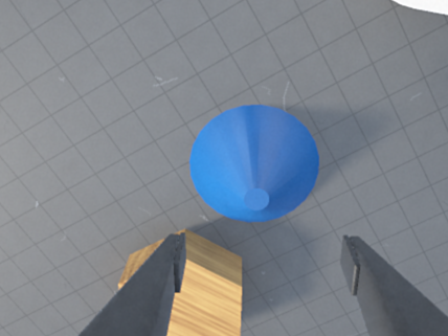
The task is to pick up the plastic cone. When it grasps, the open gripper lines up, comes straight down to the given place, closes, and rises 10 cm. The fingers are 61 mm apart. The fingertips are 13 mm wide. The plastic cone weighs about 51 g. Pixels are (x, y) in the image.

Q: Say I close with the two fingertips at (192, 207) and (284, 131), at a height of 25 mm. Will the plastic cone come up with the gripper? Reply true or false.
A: false
